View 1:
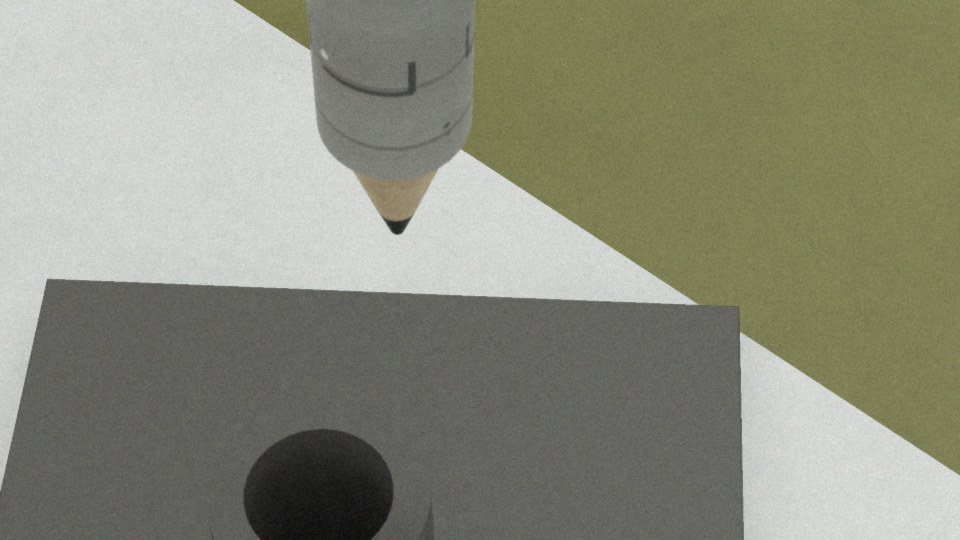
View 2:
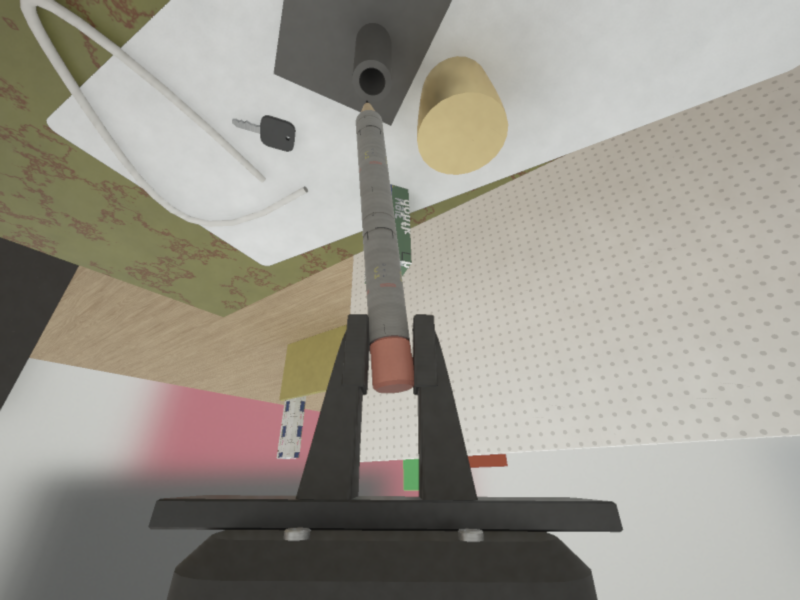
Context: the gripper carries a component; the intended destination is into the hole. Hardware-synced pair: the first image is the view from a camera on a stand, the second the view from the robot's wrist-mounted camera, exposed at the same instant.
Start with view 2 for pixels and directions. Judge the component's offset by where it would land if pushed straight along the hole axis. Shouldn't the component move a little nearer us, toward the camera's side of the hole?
No

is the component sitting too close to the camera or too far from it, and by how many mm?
too close to the camera, 11.0 mm

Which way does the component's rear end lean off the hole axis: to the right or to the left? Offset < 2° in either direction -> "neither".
right

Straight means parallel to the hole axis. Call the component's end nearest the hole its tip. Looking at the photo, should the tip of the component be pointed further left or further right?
It should be pointed further right.
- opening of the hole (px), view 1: (318, 493)
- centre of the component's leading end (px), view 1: (397, 229)
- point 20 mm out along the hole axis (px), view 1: (303, 392)
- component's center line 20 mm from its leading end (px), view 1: (393, 100)
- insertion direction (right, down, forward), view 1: [0.01, 0.58, 0.81]
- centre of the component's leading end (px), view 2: (366, 101)
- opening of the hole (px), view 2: (372, 81)
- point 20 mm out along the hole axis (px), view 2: (371, 101)
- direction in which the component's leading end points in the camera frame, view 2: [-0.10, -0.87, 0.48]
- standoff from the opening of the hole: 39.5 mm
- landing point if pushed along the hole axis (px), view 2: (368, 61)
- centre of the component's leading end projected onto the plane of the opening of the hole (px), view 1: (413, 449)
